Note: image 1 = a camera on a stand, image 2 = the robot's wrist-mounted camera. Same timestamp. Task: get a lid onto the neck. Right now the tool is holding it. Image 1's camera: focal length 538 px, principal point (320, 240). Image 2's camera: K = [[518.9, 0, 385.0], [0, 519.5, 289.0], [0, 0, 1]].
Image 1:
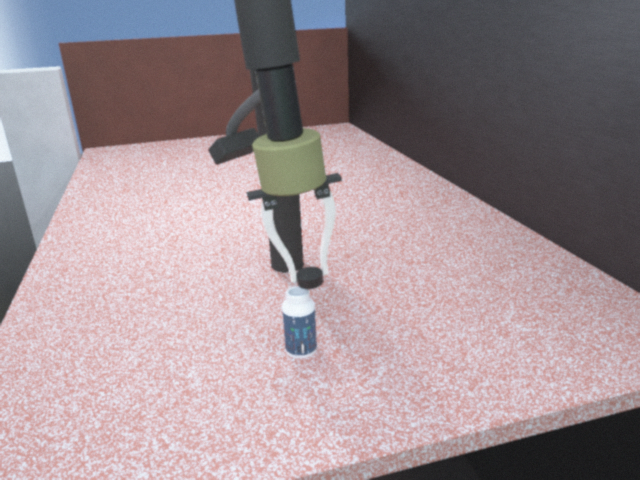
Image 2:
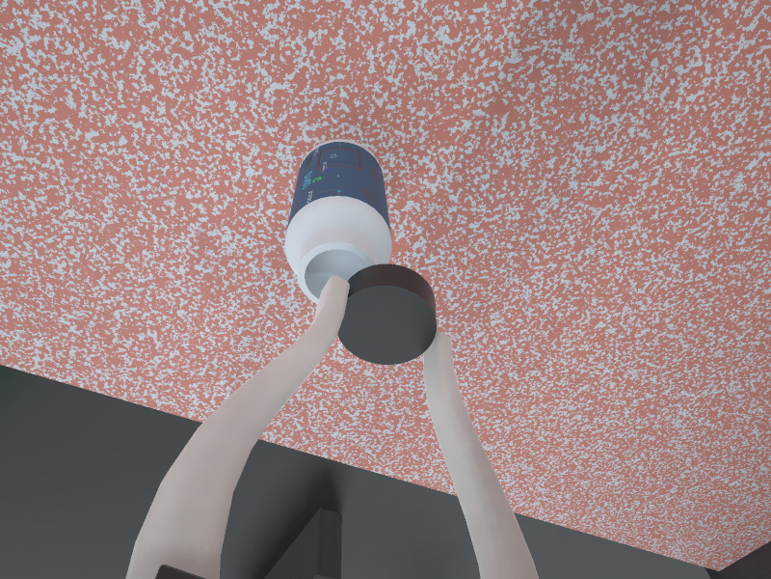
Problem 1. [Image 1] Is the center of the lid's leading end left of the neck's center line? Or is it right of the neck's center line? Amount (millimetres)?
Right, 17.2 mm
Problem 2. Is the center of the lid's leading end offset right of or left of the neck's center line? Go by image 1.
Right
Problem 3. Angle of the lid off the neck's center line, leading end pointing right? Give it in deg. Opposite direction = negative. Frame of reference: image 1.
+5
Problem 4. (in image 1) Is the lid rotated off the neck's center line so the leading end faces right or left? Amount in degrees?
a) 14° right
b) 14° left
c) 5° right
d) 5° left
c
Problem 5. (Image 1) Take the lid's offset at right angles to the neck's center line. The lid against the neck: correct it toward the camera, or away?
toward the camera
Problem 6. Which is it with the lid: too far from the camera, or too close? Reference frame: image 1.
Too far from the camera, 7.1 mm.
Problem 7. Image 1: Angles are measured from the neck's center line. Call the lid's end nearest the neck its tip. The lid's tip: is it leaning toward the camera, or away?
away
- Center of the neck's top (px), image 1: (297, 291)
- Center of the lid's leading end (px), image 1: (310, 282)
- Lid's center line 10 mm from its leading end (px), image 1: (309, 275)
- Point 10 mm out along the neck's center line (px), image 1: (297, 284)
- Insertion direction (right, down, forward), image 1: [0.04, 0.91, 0.41]
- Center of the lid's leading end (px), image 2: (387, 303)
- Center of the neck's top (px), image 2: (337, 277)
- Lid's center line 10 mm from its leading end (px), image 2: (386, 321)
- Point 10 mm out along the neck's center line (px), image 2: (337, 293)
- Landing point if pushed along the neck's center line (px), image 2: (386, 290)
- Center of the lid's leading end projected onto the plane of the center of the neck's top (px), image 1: (310, 288)
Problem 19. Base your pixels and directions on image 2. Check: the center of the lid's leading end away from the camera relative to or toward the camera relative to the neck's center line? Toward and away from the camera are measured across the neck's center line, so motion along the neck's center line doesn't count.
Away
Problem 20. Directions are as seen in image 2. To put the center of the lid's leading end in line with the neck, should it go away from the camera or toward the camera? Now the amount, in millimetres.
Toward, 6.2 mm
